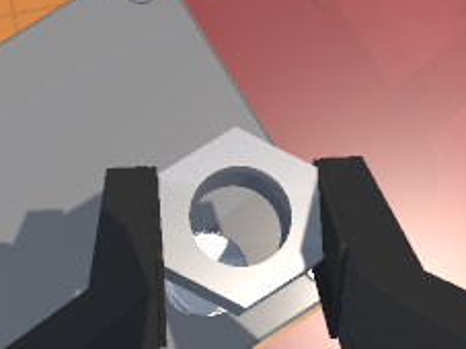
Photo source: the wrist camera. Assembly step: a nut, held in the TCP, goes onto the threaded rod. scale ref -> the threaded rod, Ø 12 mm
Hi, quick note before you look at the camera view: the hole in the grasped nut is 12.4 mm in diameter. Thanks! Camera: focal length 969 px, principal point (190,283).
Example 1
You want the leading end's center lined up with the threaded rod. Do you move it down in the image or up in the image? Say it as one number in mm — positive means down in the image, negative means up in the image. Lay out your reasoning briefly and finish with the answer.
Leading end at (233,232), threaded rod at (207,272)
Gap along the axis ≈ 10.0 mm
Pushed straight on, it lands at (227,238)
Its miss has a component of 34.6 px up in the image
Scale that way ≈ 7.11 px/mm
Offset = 34.6 / 7.11 = 4.9 mm
So: 4.9
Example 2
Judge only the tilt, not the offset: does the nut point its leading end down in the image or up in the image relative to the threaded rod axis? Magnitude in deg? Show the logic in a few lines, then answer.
Leading end at (233,232)
10 mm back along its center line: (240,216)
If it were straight, that would be at (240,225)
The difference has a component of 8.9 px up in the image
At about 8.31 px/mm, that's 8.9 / 8.31 = 1.1 mm
Its tail end leans asin(1.1 / 10) = 6° that way, so its leading end points down in the image
So: down, 6°
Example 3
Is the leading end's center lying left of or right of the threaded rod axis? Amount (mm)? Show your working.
Leading end at (233,232), threaded rod at (207,272)
Gap along the axis ≈ 10.0 mm
Pushed straight on, it lands at (227,238)
Its miss has a component of 19.8 px right
Scale that way ≈ 7.1 px/mm
Offset = 19.8 / 7.1 = 2.8 mm
So: right, 2.8 mm
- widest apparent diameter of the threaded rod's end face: 82 px
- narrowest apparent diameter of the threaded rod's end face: 81 px
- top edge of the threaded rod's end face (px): (207,232)
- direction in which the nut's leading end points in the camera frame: [-0.04, 0.14, 0.99]
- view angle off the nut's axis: 12°
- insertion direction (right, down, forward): [-0.04, 0.03, 1.00]
